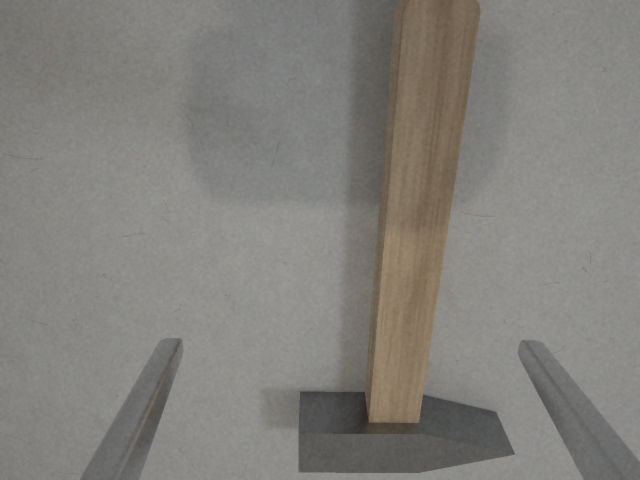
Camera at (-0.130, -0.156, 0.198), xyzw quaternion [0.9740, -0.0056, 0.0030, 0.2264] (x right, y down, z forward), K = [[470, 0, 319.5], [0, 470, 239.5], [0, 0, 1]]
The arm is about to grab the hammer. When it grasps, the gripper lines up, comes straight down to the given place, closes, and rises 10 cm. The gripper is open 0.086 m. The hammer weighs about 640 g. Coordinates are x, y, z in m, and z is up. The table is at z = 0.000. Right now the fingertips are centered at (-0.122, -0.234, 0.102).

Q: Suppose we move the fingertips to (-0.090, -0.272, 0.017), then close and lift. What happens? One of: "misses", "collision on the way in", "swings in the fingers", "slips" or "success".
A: swings in the fingers

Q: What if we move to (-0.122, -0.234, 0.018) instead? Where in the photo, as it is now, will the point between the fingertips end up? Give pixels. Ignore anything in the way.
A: (337, 216)

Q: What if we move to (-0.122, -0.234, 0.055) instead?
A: (342, 258)

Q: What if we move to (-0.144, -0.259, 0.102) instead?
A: (272, 419)

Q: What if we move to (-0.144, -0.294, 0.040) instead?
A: (287, 365)

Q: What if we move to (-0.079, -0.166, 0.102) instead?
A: (583, 62)

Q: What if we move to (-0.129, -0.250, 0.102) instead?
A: (323, 395)

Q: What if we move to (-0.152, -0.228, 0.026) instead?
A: (264, 212)

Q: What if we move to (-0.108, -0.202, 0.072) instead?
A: (395, 188)
